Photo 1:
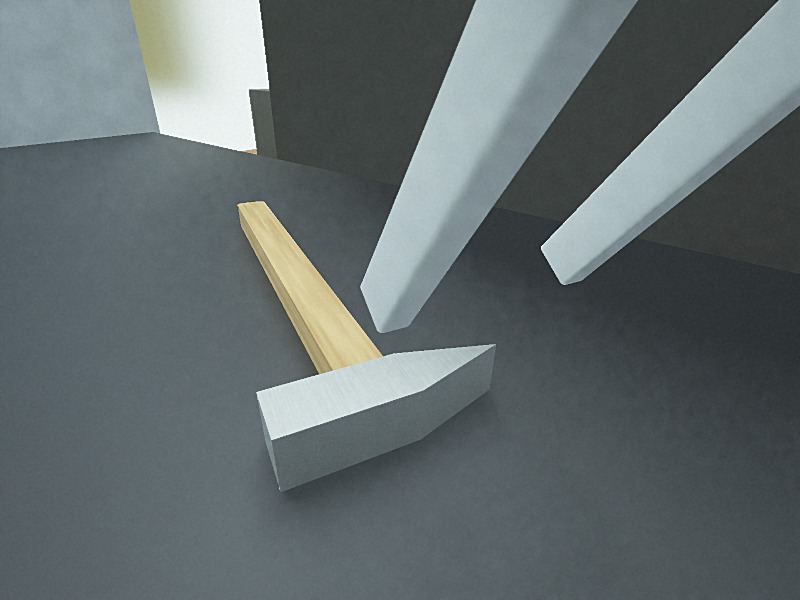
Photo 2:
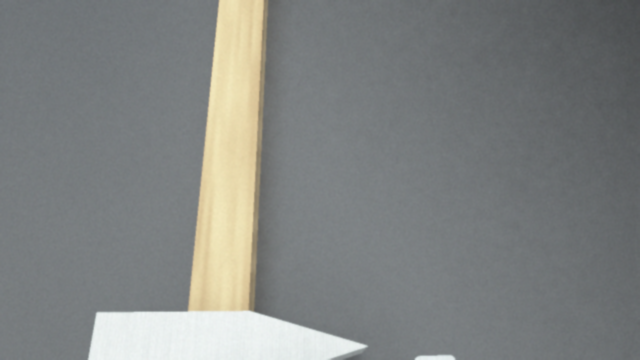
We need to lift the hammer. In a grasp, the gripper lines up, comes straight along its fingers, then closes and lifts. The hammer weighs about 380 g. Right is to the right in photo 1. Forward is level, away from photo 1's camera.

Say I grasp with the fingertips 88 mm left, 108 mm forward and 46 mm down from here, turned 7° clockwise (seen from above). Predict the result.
It swings in the fingers, since they grip too far from its center of mass.
